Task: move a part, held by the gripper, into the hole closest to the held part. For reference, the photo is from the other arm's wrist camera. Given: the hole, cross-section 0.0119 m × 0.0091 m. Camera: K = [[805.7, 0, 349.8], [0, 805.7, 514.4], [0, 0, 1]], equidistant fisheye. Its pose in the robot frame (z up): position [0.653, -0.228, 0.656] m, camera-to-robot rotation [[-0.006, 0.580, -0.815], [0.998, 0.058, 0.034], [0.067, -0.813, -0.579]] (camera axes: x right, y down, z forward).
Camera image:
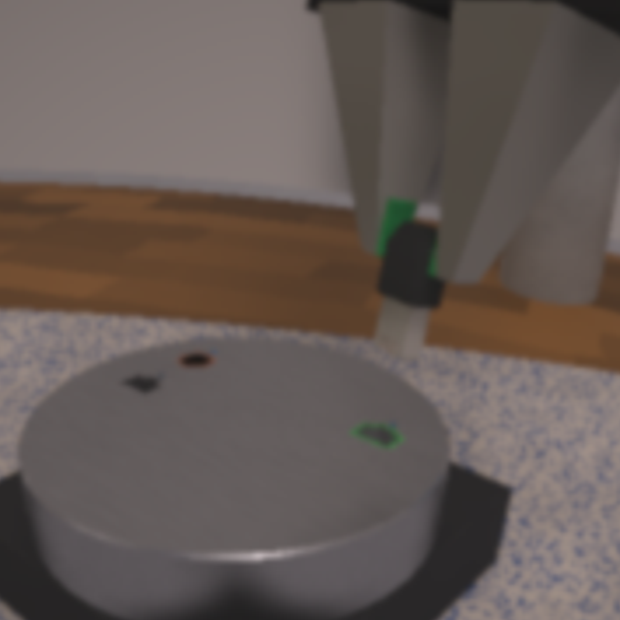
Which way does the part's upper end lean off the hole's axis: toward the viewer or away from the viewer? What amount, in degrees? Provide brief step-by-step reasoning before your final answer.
If it were straight, the part would be seen about 66° from end-on
It's seen about 76° from end-on
Its upper end leans 76 - 66 = 10° away from the viewer, so its tip points toward the viewer
Final answer: 10° away

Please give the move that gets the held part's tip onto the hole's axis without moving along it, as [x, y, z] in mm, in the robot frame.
[-6.4, -2.5, 0.0]

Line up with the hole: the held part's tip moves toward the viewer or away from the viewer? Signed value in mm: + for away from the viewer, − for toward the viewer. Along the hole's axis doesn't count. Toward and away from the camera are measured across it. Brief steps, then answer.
Tip at (396, 353), hole at (376, 435)
Gap along the axis ≈ 29.4 mm
Pushed straight in, it lands at (386, 447)
Its miss has a component of 10.7 px toward the viewer
Scale that way ≈ 1.72 px/mm
Offset = 10.7 / 1.72 = 6.2 mm
Final answer: +6.2

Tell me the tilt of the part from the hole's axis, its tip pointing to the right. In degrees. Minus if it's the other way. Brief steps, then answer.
Tip at (396, 353)
30 mm back along its center line: (419, 245)
If it were straight, that would be at (406, 247)
The difference has a component of 12.7 px to the right
At about 3.91 px/mm, that's 12.7 / 3.91 = 3.2 mm
Its upper end leans asin(3.2 / 30) = 6° that way, so its tip points to the left
Final answer: -6

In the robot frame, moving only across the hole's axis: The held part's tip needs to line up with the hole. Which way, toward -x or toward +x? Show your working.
Move to the right ≈ -3.0 mm, along [0.08, 1.00, 0.00]
Move away from the viewer ≈ 6.2 mm, along [-1.00, 0.08, 0.00]
x: -3.0 × 0.08 + 6.2 × -1.0 = -6.4 mm
Final answer: -x

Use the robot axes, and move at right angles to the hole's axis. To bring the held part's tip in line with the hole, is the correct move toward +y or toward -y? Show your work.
Move to the right ≈ -3.0 mm, along [0.08, 1.00, 0.00]
Move away from the viewer ≈ 6.2 mm, along [-1.00, 0.08, 0.00]
y: -3.0 × 1.0 + 6.2 × 0.08 = -2.5 mm
Final answer: -y

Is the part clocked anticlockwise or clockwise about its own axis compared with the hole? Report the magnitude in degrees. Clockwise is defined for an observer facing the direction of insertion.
Unclear from this view: somewhere between 41° clockwise and 3° clockwise. A closer look or another angle would help.

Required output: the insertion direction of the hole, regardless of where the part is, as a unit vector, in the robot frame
[0.00, 0.00, -1.00]

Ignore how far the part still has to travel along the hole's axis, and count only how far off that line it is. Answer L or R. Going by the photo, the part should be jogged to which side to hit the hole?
L

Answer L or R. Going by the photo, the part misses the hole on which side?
R

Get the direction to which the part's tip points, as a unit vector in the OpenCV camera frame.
[-0.19, 0.88, 0.43]
